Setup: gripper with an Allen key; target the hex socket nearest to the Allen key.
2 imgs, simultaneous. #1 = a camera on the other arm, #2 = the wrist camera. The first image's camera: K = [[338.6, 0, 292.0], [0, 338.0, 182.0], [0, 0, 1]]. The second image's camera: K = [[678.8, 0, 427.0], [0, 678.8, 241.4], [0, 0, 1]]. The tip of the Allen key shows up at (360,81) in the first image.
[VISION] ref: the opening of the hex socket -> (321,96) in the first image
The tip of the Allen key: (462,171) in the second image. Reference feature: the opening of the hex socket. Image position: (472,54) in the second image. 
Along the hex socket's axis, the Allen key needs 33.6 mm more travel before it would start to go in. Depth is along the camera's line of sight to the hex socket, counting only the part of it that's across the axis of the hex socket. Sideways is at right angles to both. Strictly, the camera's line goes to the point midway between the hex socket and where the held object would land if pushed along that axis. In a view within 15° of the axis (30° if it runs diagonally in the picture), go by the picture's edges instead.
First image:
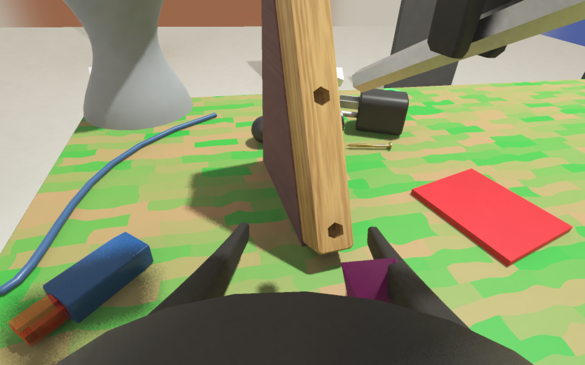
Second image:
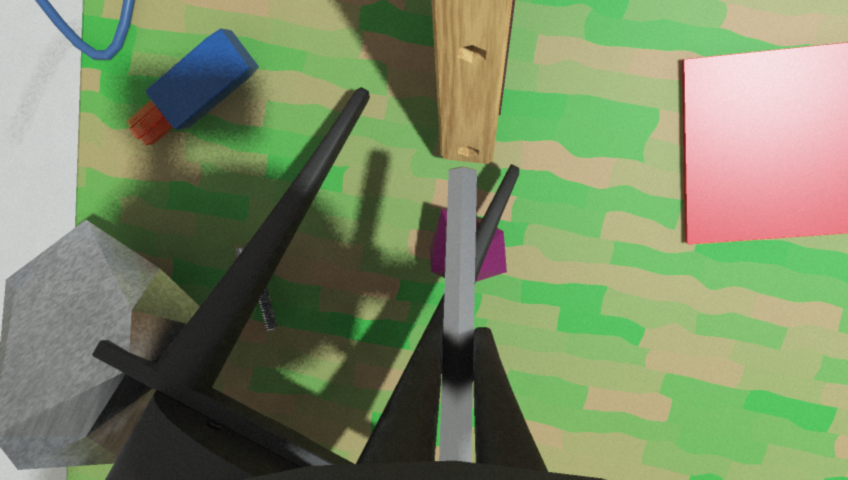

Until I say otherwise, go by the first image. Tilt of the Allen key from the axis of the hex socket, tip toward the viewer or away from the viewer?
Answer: Toward
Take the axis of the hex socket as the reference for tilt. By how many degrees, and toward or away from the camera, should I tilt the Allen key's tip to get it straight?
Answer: 5.2 degrees, away from the camera.
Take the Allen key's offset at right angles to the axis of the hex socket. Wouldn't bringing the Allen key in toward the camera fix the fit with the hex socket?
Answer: Yes
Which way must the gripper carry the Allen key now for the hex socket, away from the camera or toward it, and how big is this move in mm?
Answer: Toward the camera, 1.4 mm.
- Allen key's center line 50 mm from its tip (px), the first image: (487,31)
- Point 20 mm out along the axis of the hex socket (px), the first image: (340,87)
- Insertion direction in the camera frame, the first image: [-0.28, -0.07, 0.96]
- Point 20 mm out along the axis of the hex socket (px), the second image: (462,121)
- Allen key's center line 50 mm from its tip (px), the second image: (457,371)
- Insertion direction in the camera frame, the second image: [0.14, -0.95, 0.28]
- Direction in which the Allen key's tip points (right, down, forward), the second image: [0.04, -0.96, 0.28]
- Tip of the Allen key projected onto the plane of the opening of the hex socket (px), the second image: (478,55)
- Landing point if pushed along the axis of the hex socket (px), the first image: (325,97)
